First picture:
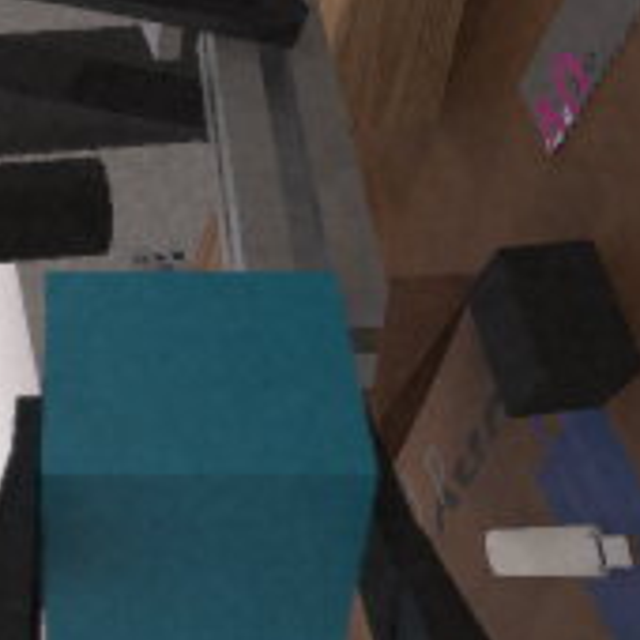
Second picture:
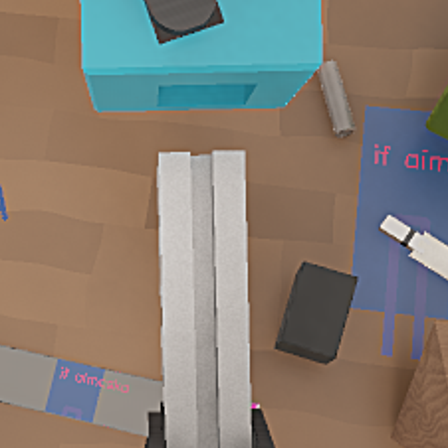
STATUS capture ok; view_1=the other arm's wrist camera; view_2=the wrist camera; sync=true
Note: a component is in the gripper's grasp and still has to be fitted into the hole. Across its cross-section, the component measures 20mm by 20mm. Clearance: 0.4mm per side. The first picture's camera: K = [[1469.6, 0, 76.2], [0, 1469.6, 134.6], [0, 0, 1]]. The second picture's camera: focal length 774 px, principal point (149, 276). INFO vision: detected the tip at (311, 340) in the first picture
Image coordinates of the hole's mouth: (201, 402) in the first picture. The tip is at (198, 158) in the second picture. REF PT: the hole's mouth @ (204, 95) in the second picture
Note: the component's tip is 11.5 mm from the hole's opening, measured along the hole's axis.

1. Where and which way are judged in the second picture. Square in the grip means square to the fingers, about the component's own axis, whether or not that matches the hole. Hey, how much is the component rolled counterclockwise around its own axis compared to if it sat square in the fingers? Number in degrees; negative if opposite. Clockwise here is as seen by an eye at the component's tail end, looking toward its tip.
0
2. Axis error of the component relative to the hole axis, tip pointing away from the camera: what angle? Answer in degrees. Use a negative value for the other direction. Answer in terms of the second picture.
0
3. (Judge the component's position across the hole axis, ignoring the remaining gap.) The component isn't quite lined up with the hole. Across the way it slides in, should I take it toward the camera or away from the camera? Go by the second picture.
toward
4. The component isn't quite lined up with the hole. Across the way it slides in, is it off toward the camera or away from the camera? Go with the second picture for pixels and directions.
away
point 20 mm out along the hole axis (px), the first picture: (192, 301)
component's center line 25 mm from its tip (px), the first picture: (291, 227)
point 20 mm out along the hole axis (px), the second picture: (206, 184)
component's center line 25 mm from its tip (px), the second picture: (200, 259)
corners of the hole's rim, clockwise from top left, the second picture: (158, 85), (258, 83), (244, 105), (156, 106)
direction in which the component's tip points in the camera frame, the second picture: [-0.02, -1.00, 0.00]
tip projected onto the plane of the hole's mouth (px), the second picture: (197, 111)
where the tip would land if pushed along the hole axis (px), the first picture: (321, 400)
